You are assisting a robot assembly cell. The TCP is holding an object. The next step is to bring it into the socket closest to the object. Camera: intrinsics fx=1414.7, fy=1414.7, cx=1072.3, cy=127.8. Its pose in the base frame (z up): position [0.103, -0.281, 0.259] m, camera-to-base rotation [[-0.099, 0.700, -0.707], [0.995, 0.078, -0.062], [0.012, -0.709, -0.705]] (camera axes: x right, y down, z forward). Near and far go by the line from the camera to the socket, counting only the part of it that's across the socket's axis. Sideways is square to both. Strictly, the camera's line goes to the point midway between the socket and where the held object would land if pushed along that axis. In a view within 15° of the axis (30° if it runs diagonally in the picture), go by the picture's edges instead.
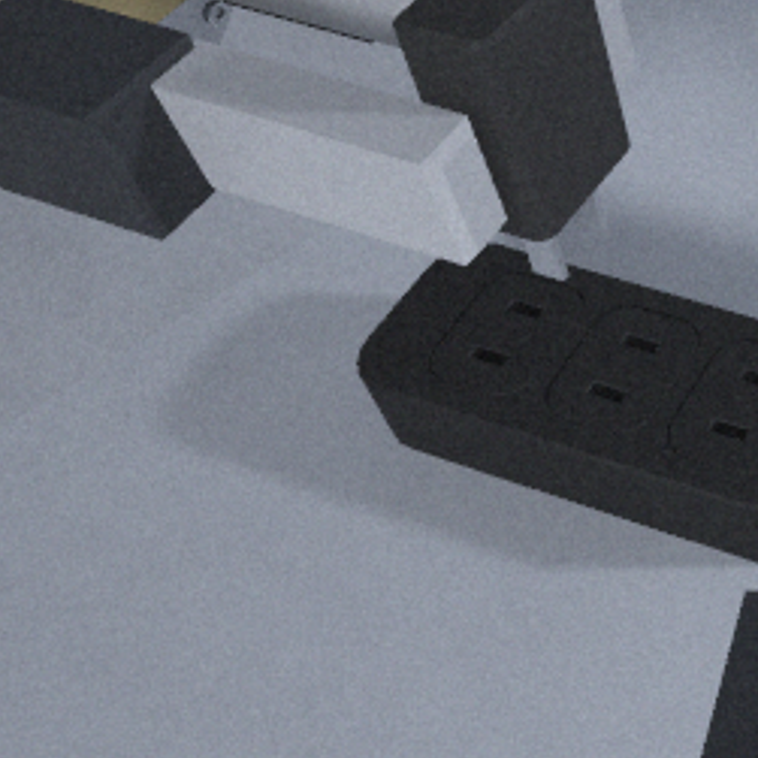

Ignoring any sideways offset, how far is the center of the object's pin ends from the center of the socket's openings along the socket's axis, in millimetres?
37.7 mm

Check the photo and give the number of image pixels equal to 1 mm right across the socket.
5.2

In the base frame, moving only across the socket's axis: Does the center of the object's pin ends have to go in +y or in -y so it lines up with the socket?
+y

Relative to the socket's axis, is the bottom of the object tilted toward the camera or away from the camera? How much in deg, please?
Toward, 1.8°

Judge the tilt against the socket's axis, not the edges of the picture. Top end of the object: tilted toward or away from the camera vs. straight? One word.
away

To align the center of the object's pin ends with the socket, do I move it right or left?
Right

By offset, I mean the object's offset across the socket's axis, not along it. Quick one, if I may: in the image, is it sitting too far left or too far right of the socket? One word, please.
left

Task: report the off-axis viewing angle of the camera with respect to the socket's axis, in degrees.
38.8°

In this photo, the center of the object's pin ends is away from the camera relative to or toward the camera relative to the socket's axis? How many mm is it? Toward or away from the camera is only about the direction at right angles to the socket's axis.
Toward, 0.6 mm

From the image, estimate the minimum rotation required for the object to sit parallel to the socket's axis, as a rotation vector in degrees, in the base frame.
[1, 3, 0]

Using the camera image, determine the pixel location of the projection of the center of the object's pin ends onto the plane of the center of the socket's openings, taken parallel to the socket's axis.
[616, 371]

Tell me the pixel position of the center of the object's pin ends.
[572, 250]

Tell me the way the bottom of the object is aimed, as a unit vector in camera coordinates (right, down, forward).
[-0.03, 0.74, 0.67]

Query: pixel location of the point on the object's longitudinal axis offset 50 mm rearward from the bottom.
[506, 37]

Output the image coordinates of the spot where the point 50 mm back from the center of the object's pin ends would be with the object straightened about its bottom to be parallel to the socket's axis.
[497, 46]

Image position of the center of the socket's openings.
[623, 366]

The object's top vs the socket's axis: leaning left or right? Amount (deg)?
Right, 1.9°

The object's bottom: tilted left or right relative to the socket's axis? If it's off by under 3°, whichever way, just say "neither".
neither

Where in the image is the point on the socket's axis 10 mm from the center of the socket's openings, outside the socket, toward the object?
[612, 336]

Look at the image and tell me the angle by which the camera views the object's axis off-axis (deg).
45.4°

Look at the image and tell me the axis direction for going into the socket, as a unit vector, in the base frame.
[0.00, 0.00, -1.00]
